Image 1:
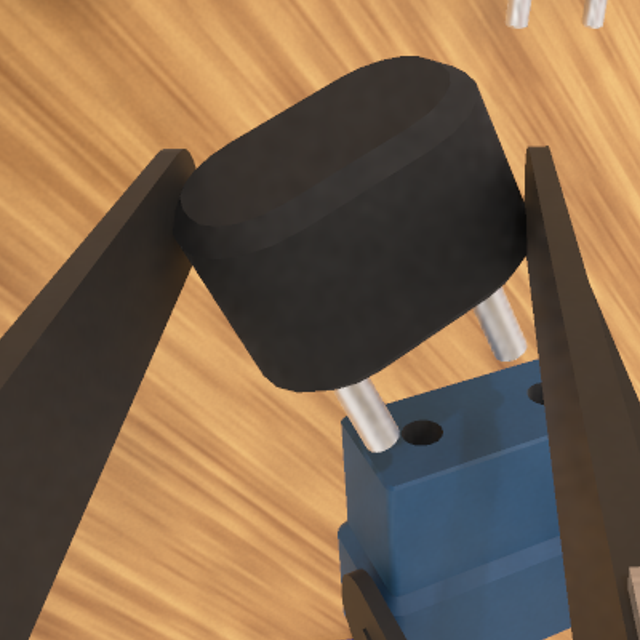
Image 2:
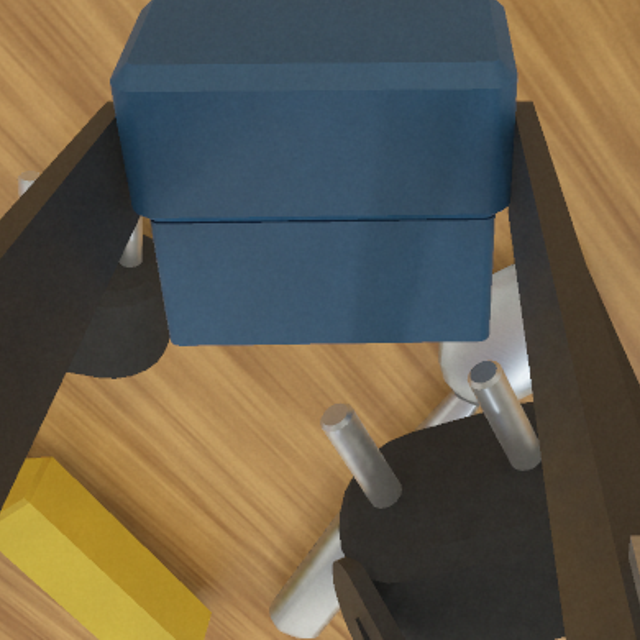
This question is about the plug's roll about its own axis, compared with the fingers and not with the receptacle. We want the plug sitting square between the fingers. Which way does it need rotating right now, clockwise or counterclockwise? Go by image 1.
It needs rotating clockwise, by 29°.
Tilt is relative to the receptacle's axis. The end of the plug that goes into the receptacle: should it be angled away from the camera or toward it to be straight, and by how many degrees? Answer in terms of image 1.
Toward the camera, 10°
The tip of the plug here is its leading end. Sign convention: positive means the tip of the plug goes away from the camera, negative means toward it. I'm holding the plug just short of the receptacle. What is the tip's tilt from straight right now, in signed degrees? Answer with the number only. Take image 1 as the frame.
10
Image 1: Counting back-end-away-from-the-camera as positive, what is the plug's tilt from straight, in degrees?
-10 degrees
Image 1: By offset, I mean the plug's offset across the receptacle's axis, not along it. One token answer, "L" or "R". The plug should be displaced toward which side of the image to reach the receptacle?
R
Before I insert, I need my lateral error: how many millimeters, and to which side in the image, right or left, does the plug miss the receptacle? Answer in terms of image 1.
4.7 mm, left
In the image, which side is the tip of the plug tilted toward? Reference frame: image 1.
Right
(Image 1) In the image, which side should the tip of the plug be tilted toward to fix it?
Left
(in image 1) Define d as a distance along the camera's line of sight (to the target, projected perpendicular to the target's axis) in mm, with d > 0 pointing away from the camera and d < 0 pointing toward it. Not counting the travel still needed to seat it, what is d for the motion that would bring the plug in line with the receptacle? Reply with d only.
9.7
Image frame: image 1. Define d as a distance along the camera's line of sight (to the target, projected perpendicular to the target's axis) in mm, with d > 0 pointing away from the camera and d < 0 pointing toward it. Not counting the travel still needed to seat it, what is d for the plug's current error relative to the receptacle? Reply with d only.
-9.7
